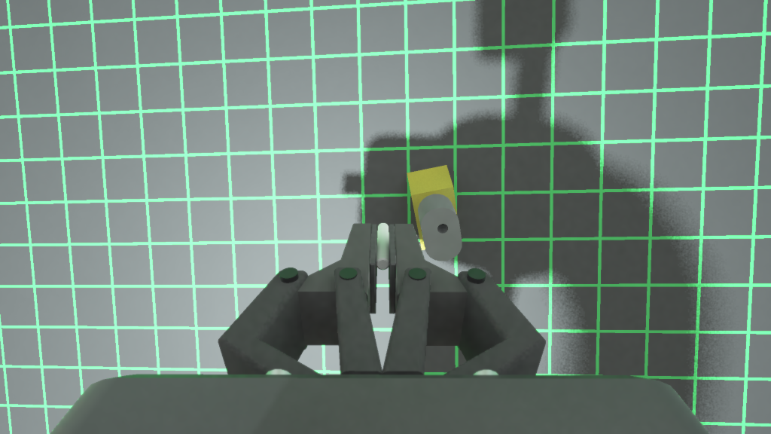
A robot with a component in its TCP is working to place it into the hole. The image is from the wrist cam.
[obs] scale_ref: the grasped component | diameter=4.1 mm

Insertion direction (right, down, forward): [0.00, -0.43, 0.90]
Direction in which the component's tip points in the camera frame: [0.00, -0.34, 0.94]
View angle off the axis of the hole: 29 deg
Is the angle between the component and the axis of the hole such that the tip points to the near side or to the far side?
Far side
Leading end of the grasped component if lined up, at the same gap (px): (451, 254)
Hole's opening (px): (442, 228)
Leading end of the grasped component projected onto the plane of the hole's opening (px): (383, 204)
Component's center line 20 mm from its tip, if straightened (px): (383, 254)
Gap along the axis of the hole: 22.5 mm
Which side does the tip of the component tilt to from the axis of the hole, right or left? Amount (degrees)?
1 deg left
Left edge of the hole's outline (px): (437, 229)
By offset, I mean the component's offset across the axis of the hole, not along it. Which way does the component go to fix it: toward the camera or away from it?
Away from the camera, 17.0 mm.
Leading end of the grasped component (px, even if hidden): (383, 227)
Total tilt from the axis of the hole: 5 deg
